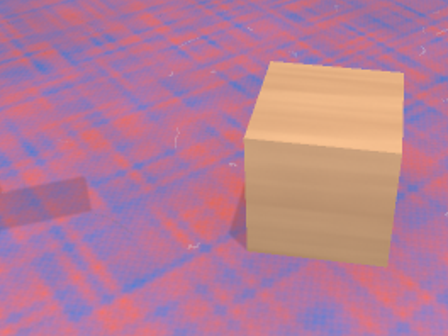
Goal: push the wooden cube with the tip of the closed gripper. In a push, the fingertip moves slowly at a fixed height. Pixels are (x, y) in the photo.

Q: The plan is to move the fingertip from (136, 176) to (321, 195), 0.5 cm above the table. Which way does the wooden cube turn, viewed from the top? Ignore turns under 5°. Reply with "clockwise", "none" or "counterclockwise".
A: none
